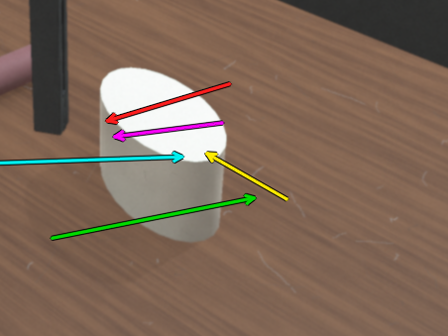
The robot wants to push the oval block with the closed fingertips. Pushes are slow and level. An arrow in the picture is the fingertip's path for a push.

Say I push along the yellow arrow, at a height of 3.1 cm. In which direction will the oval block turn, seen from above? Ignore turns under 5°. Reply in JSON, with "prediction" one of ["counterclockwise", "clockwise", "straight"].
{"prediction": "straight"}
